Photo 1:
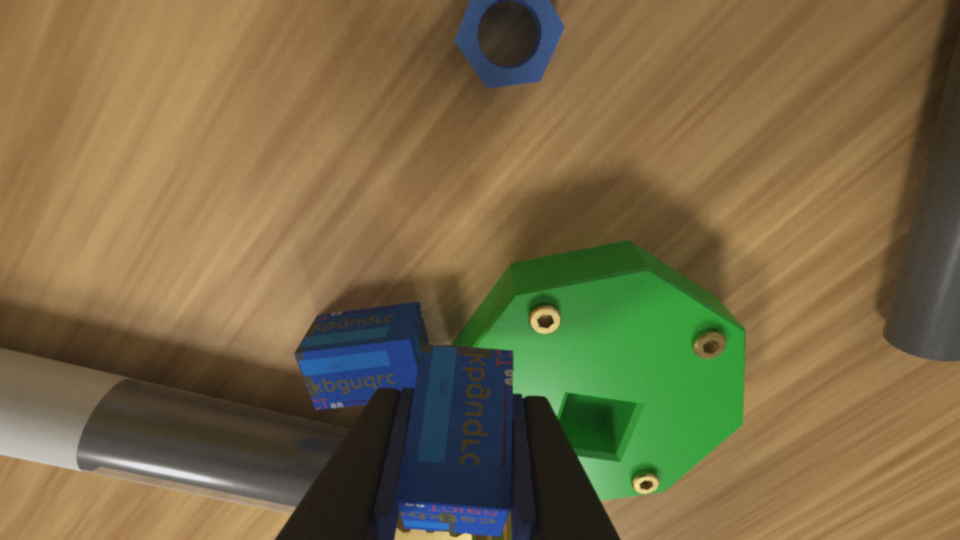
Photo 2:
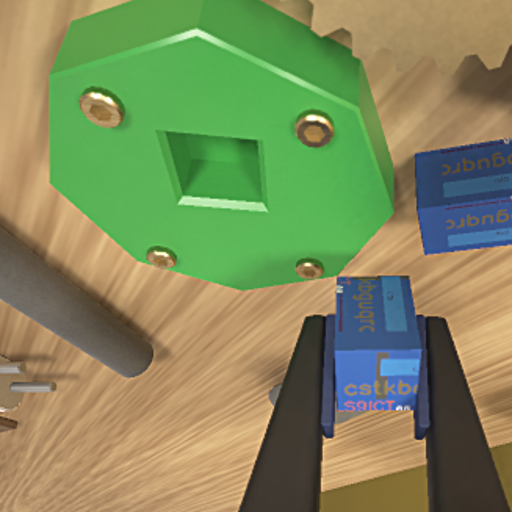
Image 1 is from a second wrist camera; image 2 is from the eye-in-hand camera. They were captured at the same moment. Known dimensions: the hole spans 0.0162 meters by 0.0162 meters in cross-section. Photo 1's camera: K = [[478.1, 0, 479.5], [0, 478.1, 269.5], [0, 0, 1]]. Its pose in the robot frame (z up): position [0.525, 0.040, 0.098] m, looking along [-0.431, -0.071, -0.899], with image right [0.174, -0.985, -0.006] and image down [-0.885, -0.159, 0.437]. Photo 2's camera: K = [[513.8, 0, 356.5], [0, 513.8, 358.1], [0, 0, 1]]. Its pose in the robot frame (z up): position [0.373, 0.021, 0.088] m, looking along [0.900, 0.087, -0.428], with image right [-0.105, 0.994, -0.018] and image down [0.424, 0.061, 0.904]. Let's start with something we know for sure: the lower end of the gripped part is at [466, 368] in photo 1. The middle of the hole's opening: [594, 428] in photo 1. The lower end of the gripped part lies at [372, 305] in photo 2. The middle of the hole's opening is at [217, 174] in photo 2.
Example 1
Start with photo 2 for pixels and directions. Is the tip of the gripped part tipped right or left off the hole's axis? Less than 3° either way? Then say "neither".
neither
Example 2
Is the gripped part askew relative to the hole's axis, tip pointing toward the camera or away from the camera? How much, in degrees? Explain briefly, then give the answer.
If it were straight, the gripped part would be seen about 59° from end-on
It's seen about 35° from end-on
Its back end leans 59 - 35 = 24° toward the camera, so its tip points away from the camera
Final answer: Away, 24°
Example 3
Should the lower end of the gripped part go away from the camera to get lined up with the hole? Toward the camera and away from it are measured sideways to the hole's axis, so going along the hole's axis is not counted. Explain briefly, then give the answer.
Photo 2: tip at [372, 305], hole at [217, 174]
Photo 1: tip at [466, 368], hole at [594, 428]
Let g be the gap along the axis, d the offset away from photo 2's camera, and s the offset to the right in photo 2
s ≈ 33.8 mm
In photo 2 it looks 18.3 mm out along the axis: 0.73 g + 0.66 d - 0.15 s = 18.3
In photo 1 it looks -14.7 mm out along the axis: 0.71 g - 0.61 d - 0.35 s = -14.7
Solving: g = 13.5 mm, d = 20.4 mm
Final answer: No
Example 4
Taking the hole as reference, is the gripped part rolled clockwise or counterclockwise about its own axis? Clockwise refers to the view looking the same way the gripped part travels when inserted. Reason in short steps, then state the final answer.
Across its tip, its midline runs from [337, 305] to [406, 304]
Matched to the hole, that would run from [337, 302] to [406, 307]
So it's rolled about 6° counterclockwise
Final answer: Counterclockwise
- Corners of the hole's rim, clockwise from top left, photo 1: [568, 396], [638, 406], [617, 458], [551, 449]
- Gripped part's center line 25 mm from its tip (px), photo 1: [452, 519]
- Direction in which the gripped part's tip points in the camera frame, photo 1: [0.06, -0.76, 0.65]
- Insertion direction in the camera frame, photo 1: [0.01, -0.44, 0.90]
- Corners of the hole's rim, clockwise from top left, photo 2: [163, 136], [256, 145], [262, 207], [182, 200]
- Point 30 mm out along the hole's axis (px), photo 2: [192, 310]
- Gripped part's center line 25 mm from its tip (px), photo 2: [377, 382]
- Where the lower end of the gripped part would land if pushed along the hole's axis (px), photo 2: [372, 256]
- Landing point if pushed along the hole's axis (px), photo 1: [468, 328]
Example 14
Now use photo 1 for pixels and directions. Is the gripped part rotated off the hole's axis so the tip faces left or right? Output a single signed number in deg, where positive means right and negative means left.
7
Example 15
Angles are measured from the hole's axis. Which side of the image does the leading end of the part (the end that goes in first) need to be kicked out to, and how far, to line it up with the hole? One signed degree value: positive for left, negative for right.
7°
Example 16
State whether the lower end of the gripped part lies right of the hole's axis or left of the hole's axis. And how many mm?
Left, 23.6 mm
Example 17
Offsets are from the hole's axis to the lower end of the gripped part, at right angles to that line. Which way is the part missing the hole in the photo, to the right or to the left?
It's missing it to the left.
